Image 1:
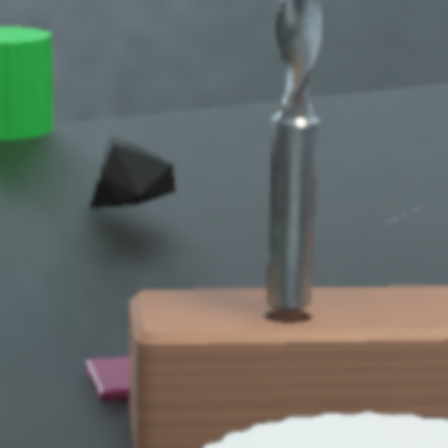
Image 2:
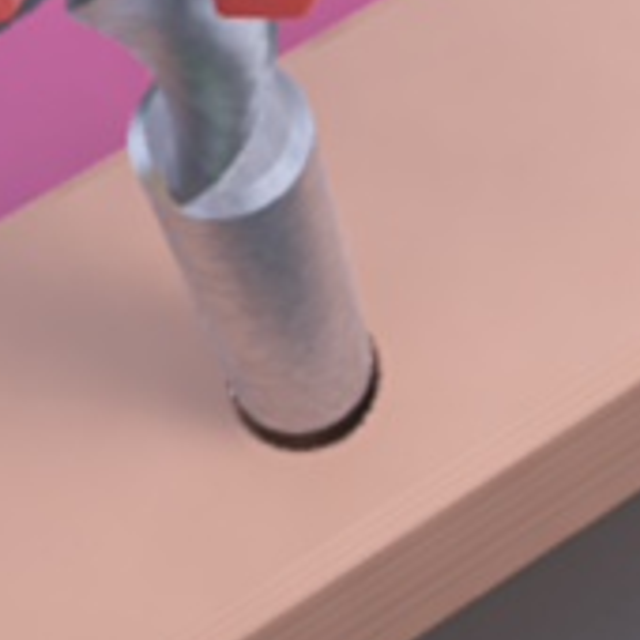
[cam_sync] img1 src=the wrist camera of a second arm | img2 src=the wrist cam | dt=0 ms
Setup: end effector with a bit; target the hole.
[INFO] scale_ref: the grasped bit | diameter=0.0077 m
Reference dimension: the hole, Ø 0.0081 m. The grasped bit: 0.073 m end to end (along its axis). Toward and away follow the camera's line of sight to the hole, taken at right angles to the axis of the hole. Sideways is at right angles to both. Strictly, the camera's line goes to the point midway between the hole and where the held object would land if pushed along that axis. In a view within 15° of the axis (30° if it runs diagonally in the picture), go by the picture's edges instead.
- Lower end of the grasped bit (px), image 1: (288, 305)
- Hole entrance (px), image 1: (287, 315)
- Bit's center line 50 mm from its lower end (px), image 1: (299, 12)
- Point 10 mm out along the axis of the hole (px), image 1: (288, 258)
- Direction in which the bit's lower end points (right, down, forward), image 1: [-0.04, 0.96, 0.29]
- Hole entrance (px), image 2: (305, 378)
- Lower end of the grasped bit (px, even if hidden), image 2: (301, 366)
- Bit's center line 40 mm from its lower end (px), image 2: (193, 54)
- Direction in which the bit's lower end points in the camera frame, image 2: [0.00, 0.45, 0.89]
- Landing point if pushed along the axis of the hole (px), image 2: (306, 378)
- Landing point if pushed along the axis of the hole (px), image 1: (288, 315)
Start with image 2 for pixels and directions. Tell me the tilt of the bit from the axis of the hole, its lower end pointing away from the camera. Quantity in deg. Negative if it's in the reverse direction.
2
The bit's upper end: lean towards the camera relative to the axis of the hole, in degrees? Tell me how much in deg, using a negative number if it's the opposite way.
2
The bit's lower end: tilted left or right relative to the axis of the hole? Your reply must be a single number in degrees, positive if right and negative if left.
-1
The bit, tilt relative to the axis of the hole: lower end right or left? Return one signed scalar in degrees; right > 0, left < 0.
-1
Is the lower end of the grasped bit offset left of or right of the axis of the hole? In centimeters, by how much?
Right, 0.01 cm
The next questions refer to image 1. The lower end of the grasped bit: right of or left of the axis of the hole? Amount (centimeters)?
Right, 0.01 cm
